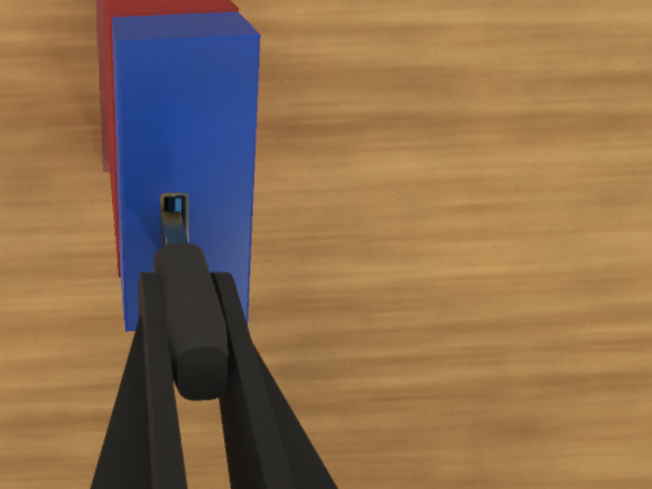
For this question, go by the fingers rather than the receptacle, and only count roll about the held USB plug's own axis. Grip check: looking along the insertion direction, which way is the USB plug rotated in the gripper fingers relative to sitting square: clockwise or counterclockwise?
Counterclockwise
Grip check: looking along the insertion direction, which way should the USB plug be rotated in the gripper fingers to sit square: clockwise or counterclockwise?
Clockwise
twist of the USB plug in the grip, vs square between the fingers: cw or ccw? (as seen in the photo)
ccw
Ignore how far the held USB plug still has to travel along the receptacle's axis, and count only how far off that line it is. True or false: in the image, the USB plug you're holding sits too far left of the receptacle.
True
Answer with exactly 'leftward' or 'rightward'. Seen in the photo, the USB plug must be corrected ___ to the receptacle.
rightward
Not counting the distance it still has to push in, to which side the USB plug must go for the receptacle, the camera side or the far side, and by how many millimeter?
To the camera side, 2.6 mm.
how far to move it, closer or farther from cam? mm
closer, 2.6 mm
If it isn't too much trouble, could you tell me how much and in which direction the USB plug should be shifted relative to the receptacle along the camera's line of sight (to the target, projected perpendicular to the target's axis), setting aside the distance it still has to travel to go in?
2.6 mm toward the camera
